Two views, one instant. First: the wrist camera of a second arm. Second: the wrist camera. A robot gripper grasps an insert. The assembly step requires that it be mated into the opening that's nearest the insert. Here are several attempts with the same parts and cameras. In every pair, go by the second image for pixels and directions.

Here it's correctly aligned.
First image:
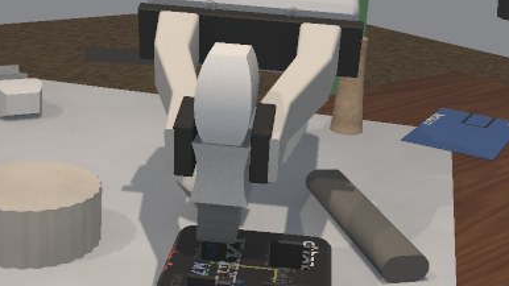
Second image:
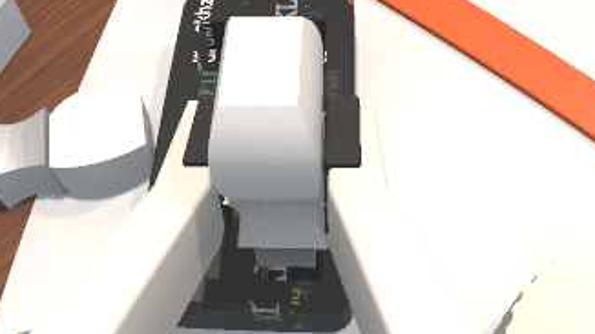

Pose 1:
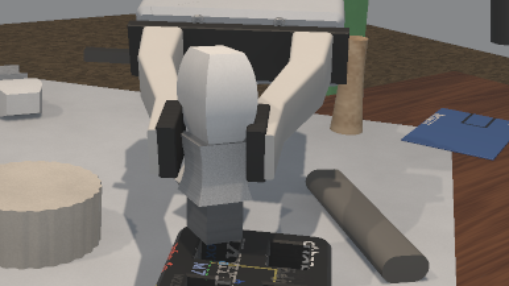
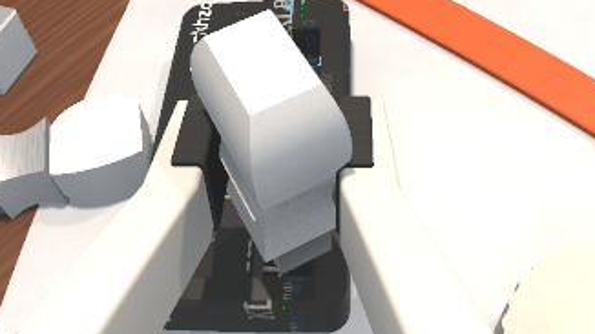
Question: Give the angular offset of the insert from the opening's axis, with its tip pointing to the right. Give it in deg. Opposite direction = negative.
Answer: -1.8
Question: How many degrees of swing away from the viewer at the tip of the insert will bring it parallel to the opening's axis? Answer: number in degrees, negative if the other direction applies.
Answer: -4.4
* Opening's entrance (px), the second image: (283, 238)
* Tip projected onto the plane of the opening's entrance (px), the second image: (290, 240)

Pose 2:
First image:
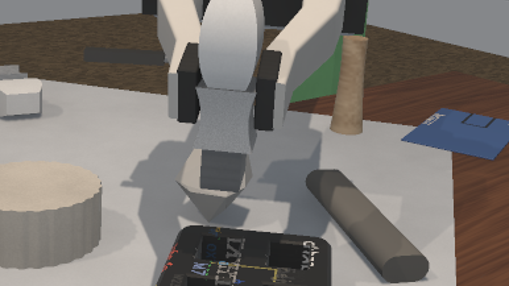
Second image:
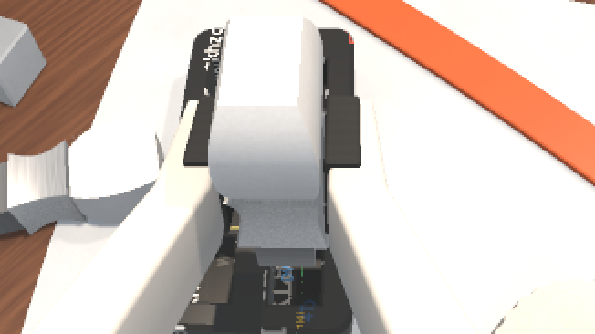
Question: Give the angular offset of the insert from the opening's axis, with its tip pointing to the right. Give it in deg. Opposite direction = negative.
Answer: 0.4
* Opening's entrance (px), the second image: (295, 270)
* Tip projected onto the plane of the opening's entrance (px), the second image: (294, 269)

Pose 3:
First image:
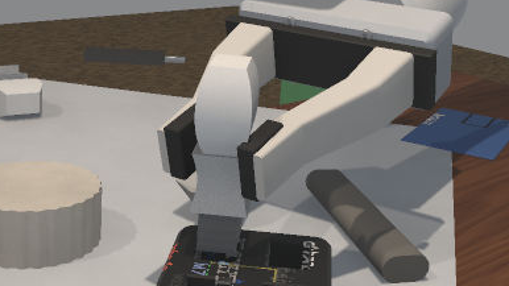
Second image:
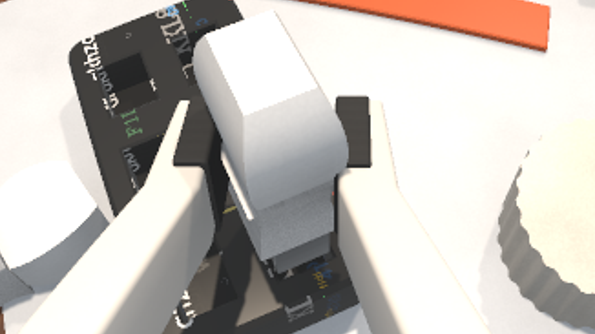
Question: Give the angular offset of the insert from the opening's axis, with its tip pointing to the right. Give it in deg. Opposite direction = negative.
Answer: 0.1
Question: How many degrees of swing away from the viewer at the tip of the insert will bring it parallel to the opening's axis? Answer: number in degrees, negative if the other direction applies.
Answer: 0.0
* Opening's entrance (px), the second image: (289, 233)
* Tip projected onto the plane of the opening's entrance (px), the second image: (288, 234)

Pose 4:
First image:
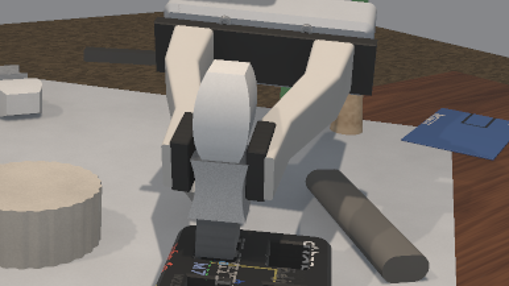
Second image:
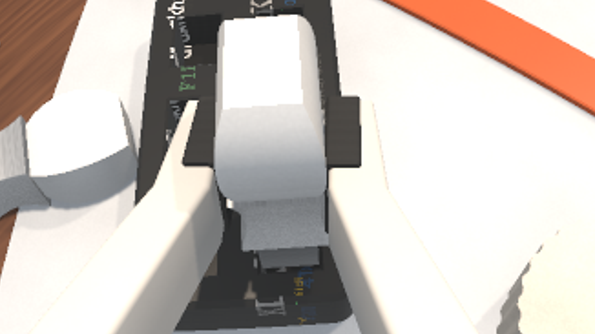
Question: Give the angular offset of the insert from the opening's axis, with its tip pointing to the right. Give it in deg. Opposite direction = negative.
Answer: 0.0
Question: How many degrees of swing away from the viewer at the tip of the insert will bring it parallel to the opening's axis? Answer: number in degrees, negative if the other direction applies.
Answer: 0.0
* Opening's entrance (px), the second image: (288, 231)
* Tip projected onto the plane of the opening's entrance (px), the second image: (289, 231)
